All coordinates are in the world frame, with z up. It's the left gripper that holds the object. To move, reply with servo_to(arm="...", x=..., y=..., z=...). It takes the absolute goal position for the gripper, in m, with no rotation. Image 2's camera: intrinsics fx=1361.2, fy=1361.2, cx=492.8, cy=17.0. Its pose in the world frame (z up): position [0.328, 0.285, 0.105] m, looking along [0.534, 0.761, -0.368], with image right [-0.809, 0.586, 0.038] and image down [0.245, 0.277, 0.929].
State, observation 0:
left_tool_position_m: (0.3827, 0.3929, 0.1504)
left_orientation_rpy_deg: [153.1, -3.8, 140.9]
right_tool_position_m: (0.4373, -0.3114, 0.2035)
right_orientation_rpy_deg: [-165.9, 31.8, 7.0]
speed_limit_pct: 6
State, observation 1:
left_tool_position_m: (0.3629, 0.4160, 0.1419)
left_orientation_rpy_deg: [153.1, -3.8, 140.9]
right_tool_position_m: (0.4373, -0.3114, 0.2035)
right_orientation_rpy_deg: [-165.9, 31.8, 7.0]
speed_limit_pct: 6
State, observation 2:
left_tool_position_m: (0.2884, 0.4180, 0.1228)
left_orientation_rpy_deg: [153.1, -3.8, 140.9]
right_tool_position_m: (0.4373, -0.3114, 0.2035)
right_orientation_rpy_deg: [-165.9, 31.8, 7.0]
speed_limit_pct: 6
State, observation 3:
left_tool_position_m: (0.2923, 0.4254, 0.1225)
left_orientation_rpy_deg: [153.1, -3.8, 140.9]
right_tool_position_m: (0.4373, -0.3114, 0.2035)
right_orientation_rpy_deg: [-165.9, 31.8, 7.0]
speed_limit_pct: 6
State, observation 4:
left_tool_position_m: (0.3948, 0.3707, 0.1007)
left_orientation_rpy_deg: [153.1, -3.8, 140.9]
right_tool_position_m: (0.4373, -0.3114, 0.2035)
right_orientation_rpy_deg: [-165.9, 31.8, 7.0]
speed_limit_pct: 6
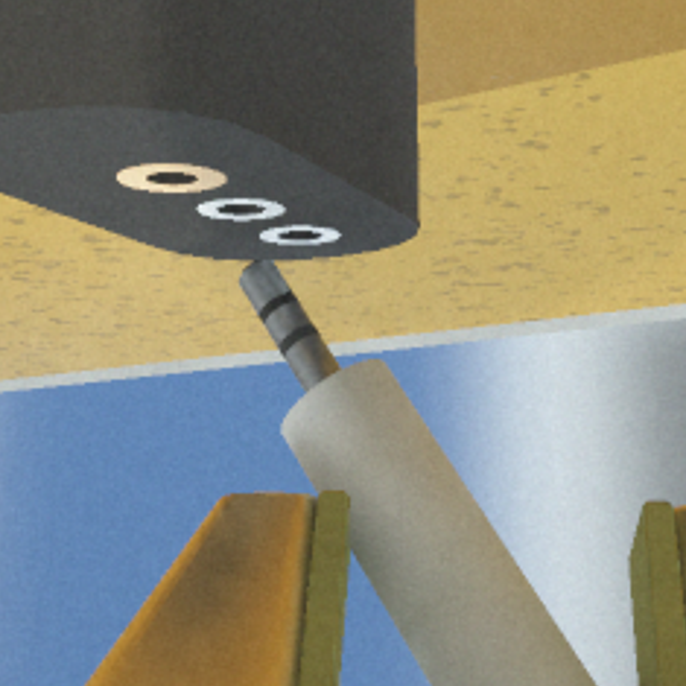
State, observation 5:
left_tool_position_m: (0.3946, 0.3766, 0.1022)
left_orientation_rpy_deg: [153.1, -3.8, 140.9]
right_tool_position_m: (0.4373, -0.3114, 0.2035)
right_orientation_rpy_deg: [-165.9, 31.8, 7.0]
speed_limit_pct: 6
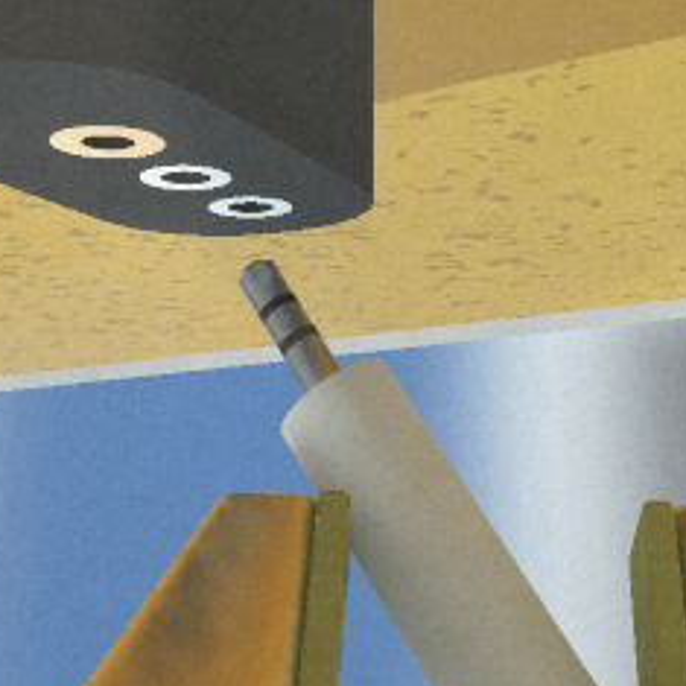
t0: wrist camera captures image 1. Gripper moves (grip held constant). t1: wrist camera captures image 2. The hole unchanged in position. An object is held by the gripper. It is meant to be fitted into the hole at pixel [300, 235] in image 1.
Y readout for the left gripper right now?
0.3766

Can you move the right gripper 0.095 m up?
servo_to(arm="right", x=0.4373, y=-0.3114, z=0.2985)
